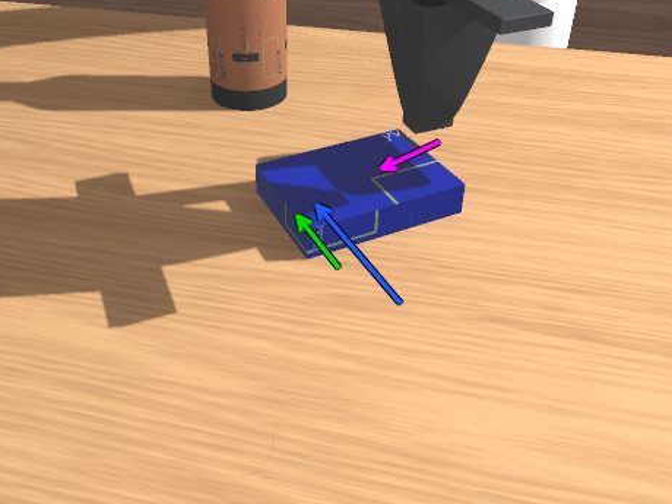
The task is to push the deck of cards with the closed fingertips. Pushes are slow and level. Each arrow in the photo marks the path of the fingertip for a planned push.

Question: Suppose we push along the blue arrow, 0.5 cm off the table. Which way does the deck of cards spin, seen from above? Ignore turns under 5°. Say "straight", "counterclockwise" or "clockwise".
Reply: clockwise
